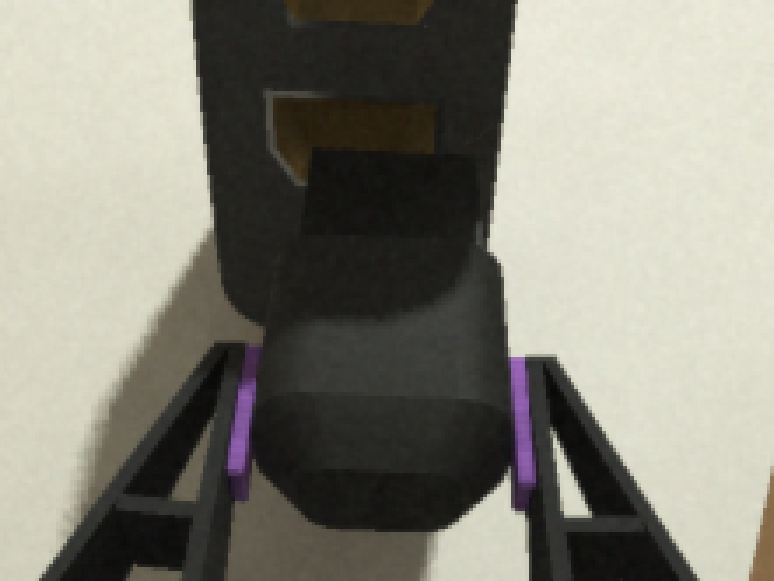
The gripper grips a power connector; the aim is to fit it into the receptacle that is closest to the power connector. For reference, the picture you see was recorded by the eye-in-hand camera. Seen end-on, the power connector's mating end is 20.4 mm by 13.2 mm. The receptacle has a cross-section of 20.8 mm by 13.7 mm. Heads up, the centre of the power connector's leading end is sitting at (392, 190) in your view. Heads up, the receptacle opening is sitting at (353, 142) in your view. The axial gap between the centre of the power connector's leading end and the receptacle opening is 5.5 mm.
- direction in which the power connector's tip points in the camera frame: [-0.03, -0.59, 0.81]
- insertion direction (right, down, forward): [-0.02, -0.59, 0.81]
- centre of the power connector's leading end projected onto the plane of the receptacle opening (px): (394, 163)
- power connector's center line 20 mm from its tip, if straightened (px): (386, 306)

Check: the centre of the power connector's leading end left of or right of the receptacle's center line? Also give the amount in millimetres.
5.5 mm right

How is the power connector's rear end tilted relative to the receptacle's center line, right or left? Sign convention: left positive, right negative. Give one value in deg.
0

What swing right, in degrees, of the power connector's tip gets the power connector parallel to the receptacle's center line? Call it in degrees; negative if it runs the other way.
0

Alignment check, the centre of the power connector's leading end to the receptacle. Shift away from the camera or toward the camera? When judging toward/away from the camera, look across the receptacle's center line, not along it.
toward

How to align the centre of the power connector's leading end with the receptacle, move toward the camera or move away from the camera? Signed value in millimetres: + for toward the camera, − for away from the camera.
3.0

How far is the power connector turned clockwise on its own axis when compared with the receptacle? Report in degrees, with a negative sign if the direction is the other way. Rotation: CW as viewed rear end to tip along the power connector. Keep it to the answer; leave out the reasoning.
1
